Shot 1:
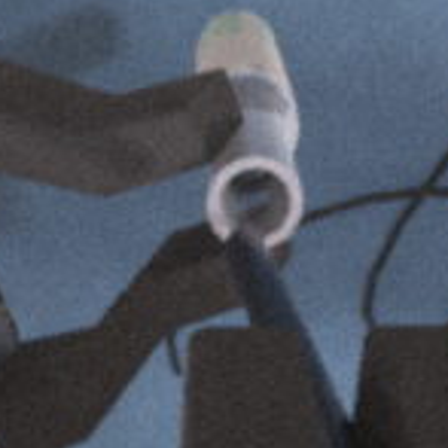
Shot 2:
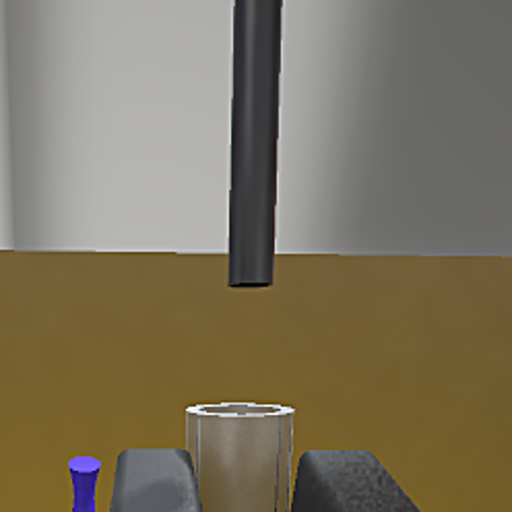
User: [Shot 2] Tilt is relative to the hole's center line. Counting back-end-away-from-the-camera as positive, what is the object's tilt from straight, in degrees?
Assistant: 5 degrees
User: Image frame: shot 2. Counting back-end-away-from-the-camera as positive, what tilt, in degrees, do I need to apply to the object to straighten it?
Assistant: -5 degrees
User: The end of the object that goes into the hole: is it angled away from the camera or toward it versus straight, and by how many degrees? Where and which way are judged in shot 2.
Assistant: Toward the camera, 5°
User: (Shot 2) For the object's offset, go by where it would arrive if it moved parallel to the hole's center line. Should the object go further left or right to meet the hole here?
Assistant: left
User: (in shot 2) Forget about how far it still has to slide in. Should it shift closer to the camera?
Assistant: No
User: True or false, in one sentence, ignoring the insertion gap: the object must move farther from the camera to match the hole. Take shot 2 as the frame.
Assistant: True, it must move farther from the camera.
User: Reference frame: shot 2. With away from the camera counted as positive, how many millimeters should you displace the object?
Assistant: 2 mm
